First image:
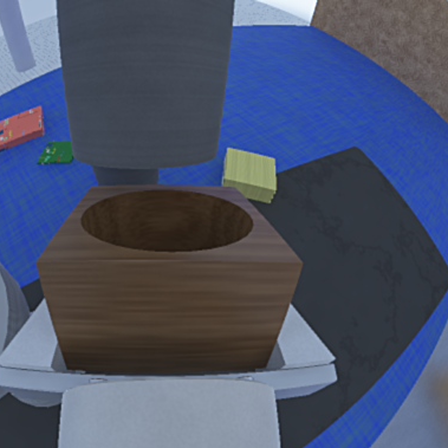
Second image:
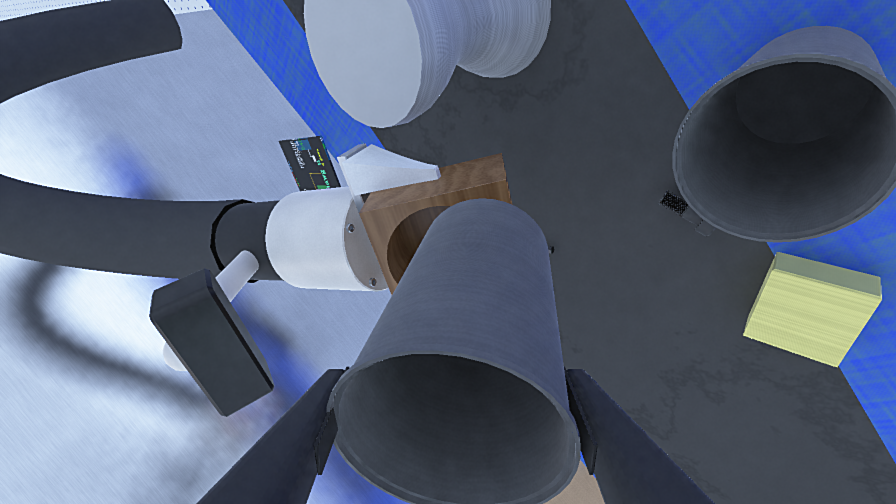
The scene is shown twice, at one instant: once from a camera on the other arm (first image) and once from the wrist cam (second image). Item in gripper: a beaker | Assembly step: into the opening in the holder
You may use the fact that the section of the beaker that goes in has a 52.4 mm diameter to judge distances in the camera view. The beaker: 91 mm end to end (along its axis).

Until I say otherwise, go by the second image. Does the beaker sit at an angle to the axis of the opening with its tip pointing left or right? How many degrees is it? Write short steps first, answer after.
Tip at (485, 256)
50 mm back along its center line: (469, 335)
If it were straight, that would be at (487, 331)
The difference has a component of 17.3 px left
At about 3.1 px/mm, that's 17.3 / 3.1 = 5.6 mm
Its rear end leans asin(5.6 / 50) = 6° that way, so its tip points right
Answer: right, 6 deg
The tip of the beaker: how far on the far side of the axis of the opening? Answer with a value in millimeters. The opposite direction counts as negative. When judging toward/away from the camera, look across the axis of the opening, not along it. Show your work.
The second image: tip at (485, 256), opening at (444, 259)
The first image: tip at (144, 147), opening at (167, 212)
Let g be the gap along the axis, d the offset away from the second image's camera, and s the offset to the right in the second image
s ≈ 17.9 mm
In the second image it looks -3.7 mm out along the axis: 0.5 g + 0.86 d - 0.08 s = -3.7
In the first image it looks 24.2 mm out along the axis: 0.94 g - 0.08 d + 0.33 s = 24.2
Solving: g = 18.3 mm, d = -13.3 mm
Answer: -13.3
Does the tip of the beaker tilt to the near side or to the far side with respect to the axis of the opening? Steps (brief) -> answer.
If it were straight, the beaker would be seen about 29° from end-on
It's seen about 32° from end-on
Its rear end leans 32 - 29 = 3° to the far side, so its tip points to the near side
Answer: near side
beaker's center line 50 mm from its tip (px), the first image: (145, 14)
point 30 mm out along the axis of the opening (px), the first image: (168, 117)
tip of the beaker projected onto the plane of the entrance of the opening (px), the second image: (484, 236)
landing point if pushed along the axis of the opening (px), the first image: (145, 194)
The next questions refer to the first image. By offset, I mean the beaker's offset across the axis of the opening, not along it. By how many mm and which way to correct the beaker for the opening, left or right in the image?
7.6 mm right
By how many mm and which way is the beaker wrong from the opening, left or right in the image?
7.6 mm left
